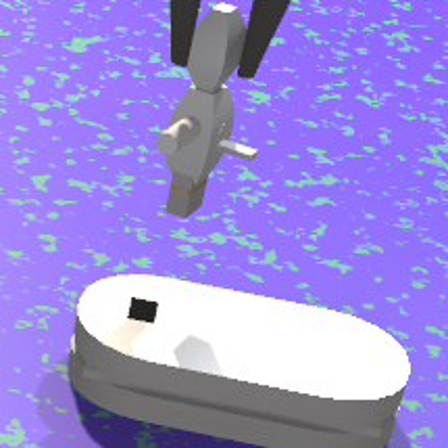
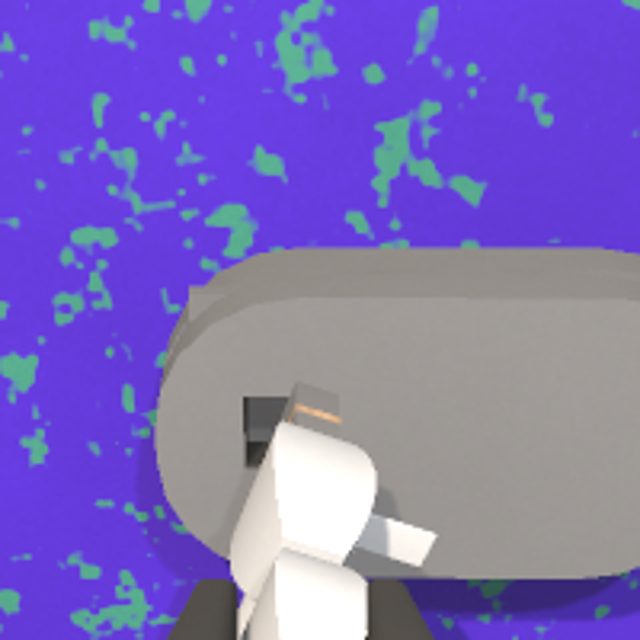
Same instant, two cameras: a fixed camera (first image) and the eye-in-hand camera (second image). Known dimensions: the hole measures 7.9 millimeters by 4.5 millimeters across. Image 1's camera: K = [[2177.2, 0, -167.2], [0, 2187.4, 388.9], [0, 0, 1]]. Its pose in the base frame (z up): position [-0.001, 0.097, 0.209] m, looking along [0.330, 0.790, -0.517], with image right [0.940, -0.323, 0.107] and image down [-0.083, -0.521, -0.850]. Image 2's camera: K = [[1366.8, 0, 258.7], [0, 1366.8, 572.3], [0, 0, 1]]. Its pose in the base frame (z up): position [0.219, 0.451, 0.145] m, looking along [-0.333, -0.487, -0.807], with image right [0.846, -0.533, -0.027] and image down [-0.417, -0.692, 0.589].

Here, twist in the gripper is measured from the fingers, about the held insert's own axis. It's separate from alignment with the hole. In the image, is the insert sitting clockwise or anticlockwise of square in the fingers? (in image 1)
clockwise
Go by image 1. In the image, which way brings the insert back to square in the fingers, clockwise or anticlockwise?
anticlockwise
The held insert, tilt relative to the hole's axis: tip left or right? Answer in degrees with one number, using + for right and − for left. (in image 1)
0.3
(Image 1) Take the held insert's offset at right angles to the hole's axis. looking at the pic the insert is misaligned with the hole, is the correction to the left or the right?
to the left
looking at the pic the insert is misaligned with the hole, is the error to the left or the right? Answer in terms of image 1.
to the right
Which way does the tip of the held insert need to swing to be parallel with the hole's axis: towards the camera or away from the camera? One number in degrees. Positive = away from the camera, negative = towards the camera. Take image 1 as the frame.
1.4
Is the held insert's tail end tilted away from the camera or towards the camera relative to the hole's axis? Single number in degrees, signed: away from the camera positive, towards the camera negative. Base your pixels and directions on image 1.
1.4
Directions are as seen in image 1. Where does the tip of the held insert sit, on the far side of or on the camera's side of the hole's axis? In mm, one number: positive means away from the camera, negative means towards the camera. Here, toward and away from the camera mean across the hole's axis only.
10.4
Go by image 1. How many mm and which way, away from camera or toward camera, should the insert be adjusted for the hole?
10.4 mm toward the camera.
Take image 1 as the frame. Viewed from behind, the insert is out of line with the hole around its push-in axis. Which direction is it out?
Clockwise
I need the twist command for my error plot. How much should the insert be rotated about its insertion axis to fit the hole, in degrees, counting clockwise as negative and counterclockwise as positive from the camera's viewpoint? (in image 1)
20.0°
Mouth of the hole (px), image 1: (142, 310)
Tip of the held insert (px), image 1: (183, 209)
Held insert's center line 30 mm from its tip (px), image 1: (215, 51)
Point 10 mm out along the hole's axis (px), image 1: (153, 260)
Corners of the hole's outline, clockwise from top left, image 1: (132, 297), (157, 302), (153, 323), (128, 318)
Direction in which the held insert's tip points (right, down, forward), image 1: [-0.11, 0.86, 0.50]
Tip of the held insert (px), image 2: (302, 421)
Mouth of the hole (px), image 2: (268, 433)
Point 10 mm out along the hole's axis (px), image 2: (266, 486)
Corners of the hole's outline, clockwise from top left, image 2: (245, 398), (291, 398), (290, 466), (246, 466)
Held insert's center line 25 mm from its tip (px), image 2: (300, 590)
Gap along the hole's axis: 15.9 mm
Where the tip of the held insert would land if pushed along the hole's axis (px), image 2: (303, 338)
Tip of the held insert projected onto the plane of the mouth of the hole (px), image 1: (166, 287)
